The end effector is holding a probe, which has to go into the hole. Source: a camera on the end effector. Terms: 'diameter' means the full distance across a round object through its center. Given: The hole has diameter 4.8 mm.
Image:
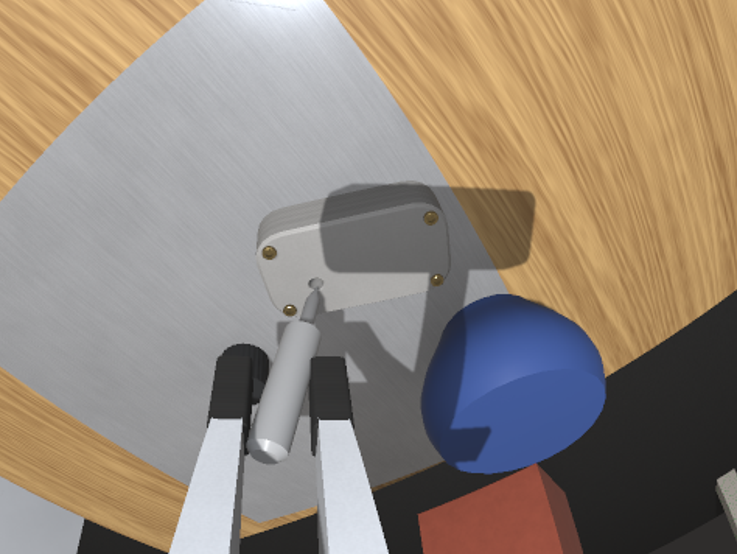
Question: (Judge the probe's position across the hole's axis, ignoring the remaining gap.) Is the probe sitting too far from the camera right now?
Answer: Yes
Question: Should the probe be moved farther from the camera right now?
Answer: No
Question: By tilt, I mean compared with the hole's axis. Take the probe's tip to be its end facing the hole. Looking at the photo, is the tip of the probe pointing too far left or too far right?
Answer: It's pointing too far right.
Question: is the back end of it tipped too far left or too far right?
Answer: left
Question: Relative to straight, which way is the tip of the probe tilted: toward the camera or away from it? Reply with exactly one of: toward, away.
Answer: toward
